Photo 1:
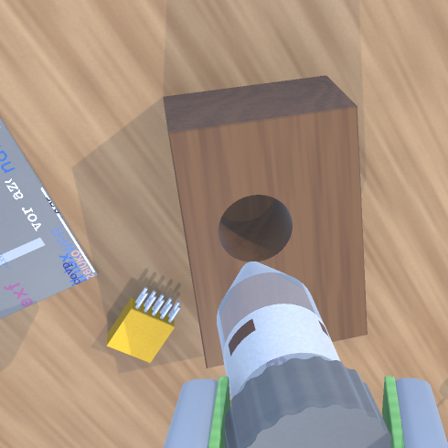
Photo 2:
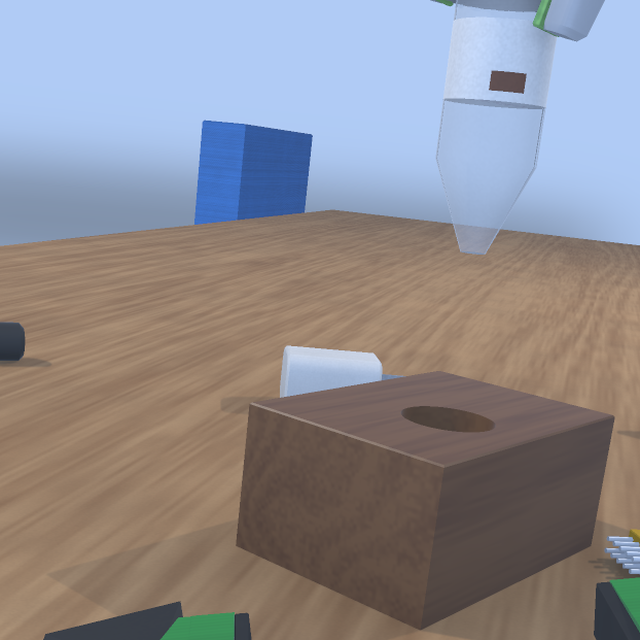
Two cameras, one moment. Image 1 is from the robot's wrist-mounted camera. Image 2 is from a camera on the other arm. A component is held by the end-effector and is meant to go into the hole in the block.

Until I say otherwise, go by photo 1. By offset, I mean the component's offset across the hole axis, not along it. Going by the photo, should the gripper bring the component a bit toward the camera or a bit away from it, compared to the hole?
A bit away from the camera, 12.2 mm.

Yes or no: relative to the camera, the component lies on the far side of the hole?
No

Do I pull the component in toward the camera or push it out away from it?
Push it out away from the camera, 12.2 mm.

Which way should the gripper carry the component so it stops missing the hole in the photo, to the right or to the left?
It should carry it to the right.

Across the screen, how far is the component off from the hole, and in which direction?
4.7 mm to the left

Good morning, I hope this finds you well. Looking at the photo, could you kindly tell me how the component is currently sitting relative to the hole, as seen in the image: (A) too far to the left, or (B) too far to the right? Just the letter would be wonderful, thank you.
A
